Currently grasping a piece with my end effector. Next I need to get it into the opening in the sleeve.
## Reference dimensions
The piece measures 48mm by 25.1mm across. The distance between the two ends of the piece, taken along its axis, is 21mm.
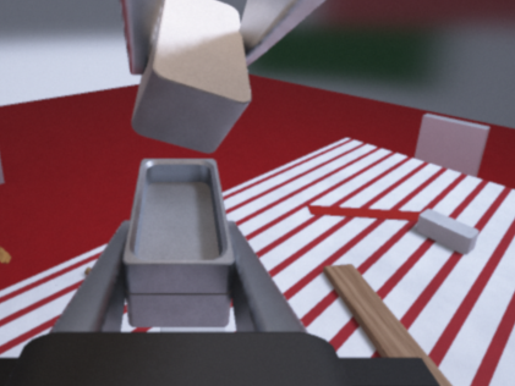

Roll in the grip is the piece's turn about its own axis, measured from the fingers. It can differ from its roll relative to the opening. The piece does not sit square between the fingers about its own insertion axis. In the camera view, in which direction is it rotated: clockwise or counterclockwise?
Clockwise
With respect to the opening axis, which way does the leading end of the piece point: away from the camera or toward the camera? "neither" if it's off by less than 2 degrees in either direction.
away
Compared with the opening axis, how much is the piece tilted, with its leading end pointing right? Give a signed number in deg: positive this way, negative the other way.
-20
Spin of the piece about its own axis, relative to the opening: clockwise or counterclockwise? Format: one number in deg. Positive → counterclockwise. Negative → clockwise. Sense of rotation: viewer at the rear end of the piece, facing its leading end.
1
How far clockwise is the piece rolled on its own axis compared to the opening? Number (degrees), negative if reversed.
-1
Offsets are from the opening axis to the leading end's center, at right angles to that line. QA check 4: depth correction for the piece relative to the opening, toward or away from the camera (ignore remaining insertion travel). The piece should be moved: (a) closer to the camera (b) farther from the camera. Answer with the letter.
a
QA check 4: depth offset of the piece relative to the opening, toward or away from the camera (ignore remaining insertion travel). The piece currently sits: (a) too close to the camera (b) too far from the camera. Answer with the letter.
b
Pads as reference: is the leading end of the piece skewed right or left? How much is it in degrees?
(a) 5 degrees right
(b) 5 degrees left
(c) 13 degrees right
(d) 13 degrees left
d
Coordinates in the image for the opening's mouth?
(178,199)
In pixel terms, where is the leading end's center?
(178,86)
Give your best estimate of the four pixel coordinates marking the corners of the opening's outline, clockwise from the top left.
(147,161), (209,161), (224,256), (132,256)
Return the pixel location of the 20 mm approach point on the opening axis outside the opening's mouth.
(178,150)
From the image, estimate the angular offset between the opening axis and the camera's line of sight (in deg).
51 degrees
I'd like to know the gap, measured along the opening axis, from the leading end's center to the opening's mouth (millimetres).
41.0 mm
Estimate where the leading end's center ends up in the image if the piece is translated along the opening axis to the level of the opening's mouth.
(178,191)
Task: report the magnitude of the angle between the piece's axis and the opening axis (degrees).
29 degrees
